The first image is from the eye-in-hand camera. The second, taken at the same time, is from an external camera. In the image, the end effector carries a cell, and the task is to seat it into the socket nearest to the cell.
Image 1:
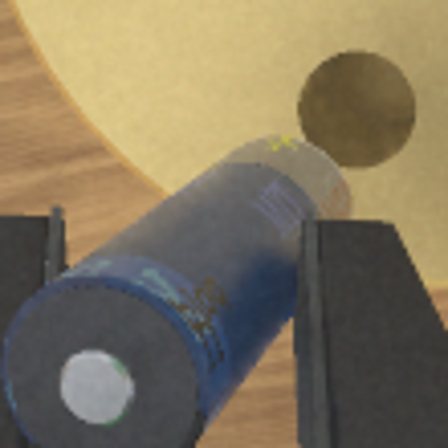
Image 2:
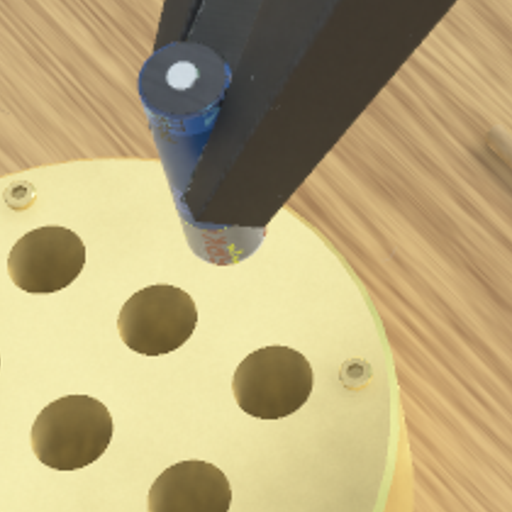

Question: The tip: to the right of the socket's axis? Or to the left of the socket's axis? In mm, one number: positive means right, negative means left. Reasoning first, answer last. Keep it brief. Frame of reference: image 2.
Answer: Tip at (226, 229), socket at (272, 382)
Gap along the axis ≈ 58.9 mm
Pushed straight in, it lands at (271, 381)
Its miss has a component of 0.9 px left
Scale that way ≈ 5.18 px/mm
Offset = 0.9 / 5.18 = 0.2 mm
So: -0.2
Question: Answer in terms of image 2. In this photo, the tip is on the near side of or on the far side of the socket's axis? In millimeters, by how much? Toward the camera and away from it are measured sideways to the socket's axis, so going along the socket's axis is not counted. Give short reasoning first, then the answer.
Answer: Tip at (226, 229), socket at (272, 382)
Gap along the axis ≈ 58.9 mm
Pushed straight in, it lands at (271, 381)
Its miss has a component of 1.1 px to the far side
Scale that way ≈ 4.55 px/mm
Offset = 1.1 / 4.55 = 0.2 mm
So: Far side, 0.2 mm
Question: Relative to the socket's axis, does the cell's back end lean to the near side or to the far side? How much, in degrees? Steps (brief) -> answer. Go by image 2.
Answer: If it were straight, the cell would be seen about 32° from end-on
It's seen about 29° from end-on
Its back end leans 32 - 29 = 3° to the near side, so its tip points to the far side
So: Near side, 3°
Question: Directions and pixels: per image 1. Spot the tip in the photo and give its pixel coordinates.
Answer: (280, 208)
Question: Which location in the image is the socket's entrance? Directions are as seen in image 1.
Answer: (356, 110)
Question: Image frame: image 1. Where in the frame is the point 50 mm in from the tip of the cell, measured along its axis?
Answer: (101, 383)
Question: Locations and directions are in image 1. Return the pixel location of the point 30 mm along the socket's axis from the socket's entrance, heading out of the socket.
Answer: (322, 152)
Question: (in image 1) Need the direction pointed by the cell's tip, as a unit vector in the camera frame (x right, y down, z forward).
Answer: [0.29, -0.29, 0.91]
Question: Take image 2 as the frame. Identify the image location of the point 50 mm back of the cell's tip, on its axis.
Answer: (183, 78)
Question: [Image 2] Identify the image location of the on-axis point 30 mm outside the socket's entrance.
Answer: (251, 309)
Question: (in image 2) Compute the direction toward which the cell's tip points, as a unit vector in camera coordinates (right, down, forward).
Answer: [0.00, 0.54, 0.84]
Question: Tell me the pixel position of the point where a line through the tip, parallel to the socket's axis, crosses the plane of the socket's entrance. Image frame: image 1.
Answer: (358, 109)
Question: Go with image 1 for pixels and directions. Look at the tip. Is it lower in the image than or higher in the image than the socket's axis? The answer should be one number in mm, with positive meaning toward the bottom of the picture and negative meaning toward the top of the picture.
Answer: -0.1
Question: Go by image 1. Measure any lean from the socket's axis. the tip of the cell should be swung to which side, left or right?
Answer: left
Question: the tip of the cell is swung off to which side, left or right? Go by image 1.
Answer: right
